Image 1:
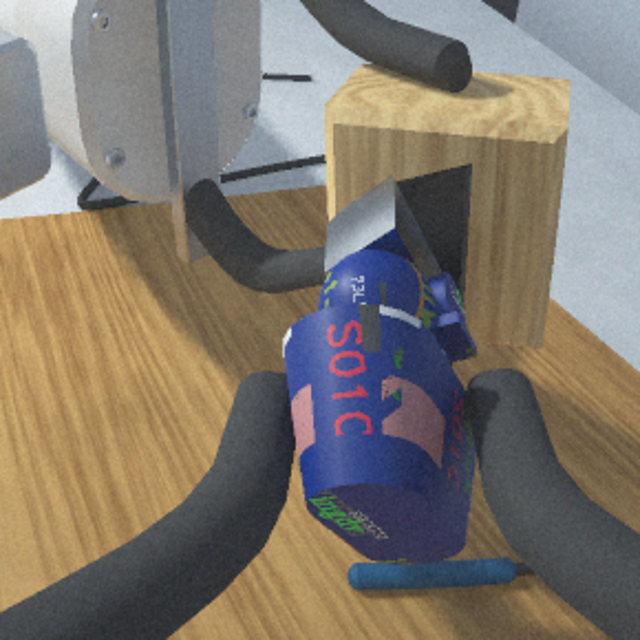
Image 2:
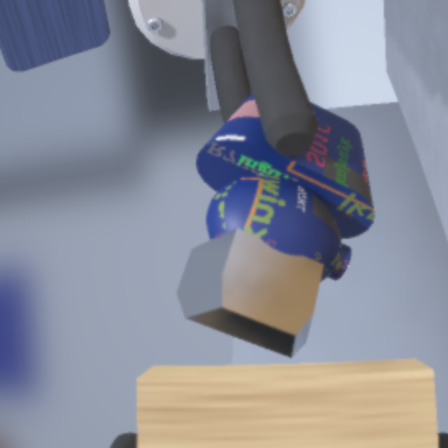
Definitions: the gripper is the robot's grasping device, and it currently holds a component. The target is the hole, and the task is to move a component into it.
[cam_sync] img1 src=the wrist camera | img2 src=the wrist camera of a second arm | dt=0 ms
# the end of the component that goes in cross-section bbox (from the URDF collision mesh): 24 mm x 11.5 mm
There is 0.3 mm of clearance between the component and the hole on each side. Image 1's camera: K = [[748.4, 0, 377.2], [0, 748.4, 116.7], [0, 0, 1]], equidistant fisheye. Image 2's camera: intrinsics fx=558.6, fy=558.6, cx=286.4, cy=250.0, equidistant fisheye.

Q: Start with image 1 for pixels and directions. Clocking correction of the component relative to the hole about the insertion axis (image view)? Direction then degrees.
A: CW 20 deg

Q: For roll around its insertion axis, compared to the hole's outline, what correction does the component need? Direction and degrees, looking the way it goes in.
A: Clockwise 20°

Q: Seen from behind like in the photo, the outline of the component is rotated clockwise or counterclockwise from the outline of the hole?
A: counterclockwise

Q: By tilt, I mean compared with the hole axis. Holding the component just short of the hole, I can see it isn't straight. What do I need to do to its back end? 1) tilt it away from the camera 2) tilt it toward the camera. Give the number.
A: 2

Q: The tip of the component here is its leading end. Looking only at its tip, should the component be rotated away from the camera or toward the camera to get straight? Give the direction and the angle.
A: Away from the camera, 10°

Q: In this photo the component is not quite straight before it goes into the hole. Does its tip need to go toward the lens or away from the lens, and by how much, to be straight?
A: Away from the lens, 10°

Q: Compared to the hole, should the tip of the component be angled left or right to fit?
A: Right.

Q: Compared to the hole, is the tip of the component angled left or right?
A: Left.

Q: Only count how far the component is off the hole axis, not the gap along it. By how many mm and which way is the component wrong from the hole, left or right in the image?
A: 5.7 mm left

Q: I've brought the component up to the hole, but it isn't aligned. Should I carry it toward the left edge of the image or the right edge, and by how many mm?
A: The right edge, 5.7 mm

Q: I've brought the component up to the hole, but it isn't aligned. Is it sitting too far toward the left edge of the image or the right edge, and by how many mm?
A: The left edge, 5.7 mm

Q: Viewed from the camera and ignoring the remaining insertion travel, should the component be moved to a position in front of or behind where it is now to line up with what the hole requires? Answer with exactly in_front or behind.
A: behind

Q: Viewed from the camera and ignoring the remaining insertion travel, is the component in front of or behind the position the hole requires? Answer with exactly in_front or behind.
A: in_front

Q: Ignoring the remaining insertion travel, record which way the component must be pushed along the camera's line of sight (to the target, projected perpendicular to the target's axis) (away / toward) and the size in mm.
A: Away, 3.2 mm
